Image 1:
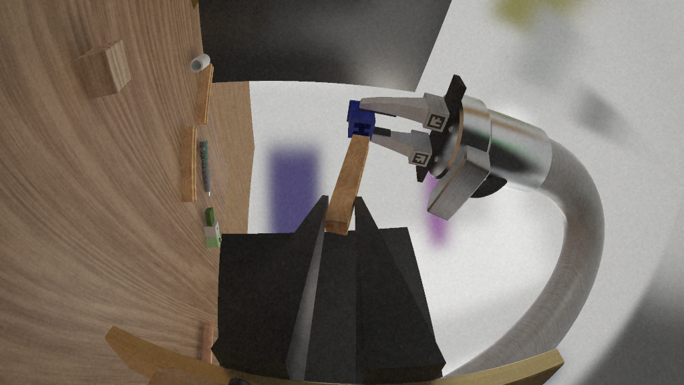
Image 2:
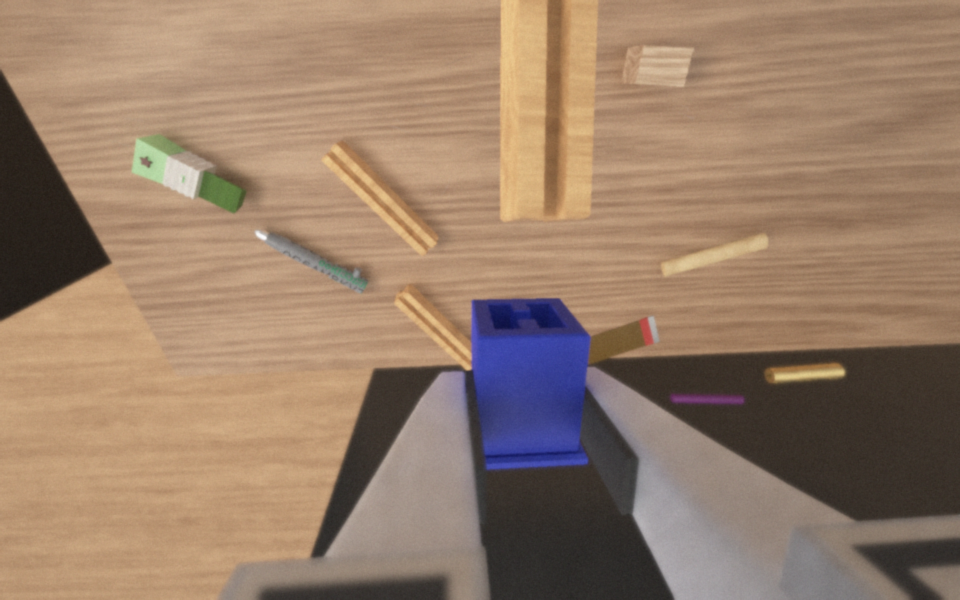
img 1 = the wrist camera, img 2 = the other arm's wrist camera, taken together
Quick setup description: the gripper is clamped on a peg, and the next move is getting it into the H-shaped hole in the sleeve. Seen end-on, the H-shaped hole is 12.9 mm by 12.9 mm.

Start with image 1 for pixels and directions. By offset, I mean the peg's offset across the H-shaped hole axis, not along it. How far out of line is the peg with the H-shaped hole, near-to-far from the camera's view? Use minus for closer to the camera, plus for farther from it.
-2.7 mm
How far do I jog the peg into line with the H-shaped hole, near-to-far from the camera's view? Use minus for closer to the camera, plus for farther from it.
+2.7 mm
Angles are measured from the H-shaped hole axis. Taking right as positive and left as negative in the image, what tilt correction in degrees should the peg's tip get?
-11°
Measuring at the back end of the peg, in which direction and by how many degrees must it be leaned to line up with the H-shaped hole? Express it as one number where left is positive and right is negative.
-11°
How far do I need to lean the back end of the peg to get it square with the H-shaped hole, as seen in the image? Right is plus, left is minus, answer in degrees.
11°
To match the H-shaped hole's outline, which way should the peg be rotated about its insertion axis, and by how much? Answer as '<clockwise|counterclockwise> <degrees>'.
clockwise 6
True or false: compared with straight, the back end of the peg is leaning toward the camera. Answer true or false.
true
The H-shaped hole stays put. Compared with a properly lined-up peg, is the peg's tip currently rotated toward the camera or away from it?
The tip is rotated 2° away from the camera.
